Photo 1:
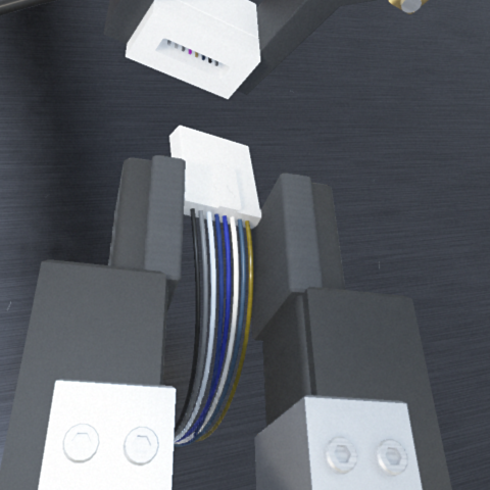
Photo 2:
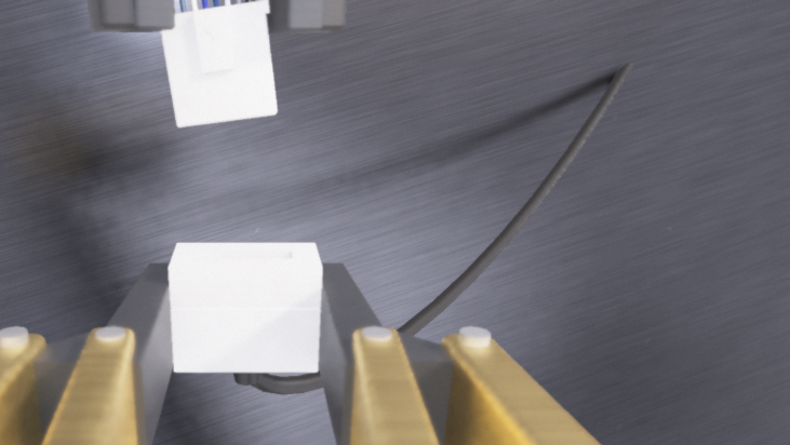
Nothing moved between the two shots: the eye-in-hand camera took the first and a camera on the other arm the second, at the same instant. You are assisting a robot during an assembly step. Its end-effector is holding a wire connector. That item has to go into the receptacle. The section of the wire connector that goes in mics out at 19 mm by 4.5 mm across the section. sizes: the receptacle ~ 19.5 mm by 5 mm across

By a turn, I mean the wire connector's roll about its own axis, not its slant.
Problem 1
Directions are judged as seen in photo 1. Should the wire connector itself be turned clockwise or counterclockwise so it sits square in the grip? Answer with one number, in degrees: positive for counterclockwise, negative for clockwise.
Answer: 21
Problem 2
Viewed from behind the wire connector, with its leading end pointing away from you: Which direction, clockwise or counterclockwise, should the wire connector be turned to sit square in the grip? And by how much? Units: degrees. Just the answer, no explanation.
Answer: 21 degrees counterclockwise
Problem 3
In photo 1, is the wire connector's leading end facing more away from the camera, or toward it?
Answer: Away
